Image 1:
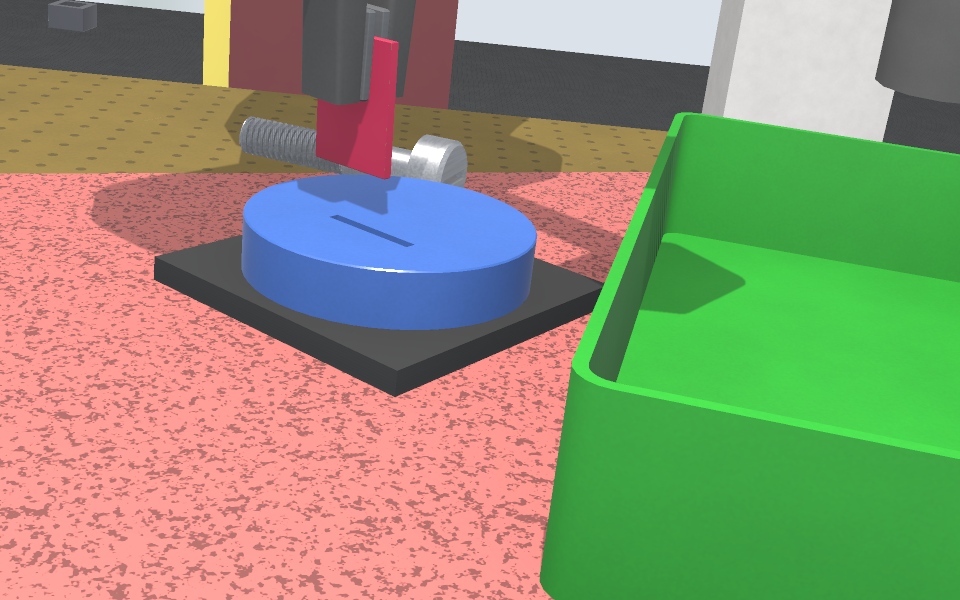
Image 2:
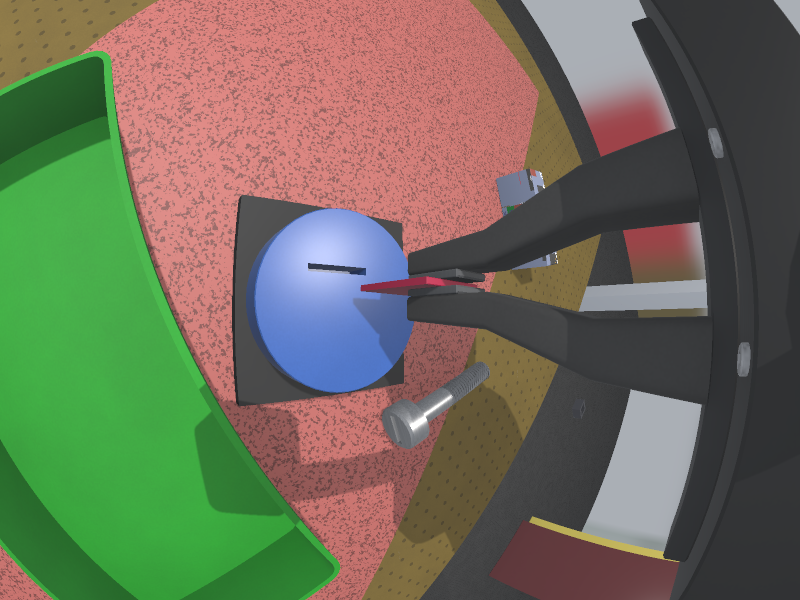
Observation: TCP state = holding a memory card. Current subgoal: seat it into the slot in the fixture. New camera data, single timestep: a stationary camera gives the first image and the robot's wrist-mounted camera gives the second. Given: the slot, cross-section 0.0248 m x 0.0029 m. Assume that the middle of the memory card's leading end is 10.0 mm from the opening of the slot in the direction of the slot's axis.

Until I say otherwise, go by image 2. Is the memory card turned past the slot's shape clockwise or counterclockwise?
clockwise

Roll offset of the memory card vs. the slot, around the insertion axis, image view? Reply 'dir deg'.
cw 2

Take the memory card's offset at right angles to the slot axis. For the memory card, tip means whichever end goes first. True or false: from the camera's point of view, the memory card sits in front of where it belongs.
False

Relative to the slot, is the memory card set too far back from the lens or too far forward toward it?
Too far back from the lens, 13.2 mm.

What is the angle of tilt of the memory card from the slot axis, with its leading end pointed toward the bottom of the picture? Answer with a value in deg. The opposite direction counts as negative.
0
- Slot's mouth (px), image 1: (371, 230)
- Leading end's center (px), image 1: (352, 167)
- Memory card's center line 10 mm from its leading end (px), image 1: (354, 126)
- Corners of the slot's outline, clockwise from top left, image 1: (329, 216), (337, 214), (414, 244), (406, 247)
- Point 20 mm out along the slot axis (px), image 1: (377, 147)
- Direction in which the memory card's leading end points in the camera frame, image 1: [-0.08, 0.93, 0.36]
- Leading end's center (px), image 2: (387, 291)
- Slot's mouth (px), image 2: (338, 269)
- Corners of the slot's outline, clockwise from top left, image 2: (308, 263), (366, 268), (366, 275), (307, 271)
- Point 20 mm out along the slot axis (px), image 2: (368, 262)
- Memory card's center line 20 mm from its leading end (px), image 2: (426, 287)
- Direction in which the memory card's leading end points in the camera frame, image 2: [-0.65, 0.03, 0.76]
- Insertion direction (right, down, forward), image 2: [-0.63, 0.03, 0.78]
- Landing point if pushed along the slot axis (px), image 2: (371, 292)
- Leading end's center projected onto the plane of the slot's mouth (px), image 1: (349, 206)
